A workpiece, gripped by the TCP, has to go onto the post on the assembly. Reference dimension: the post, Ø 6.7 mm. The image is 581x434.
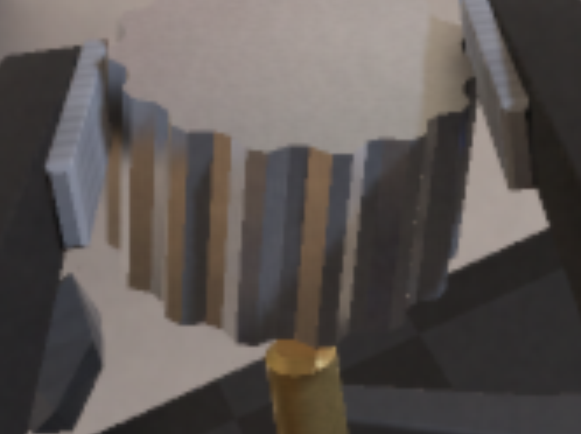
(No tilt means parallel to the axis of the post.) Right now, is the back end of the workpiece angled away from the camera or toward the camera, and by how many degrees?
Toward the camera, 5 degrees
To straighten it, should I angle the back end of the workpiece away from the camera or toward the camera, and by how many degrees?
Away from the camera, 5 degrees
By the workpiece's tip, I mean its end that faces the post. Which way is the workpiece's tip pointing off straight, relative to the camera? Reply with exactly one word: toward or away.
away
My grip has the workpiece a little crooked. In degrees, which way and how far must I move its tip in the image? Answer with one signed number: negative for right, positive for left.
-11°
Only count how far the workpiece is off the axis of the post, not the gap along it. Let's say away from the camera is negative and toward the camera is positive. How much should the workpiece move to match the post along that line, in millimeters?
-2.1 mm
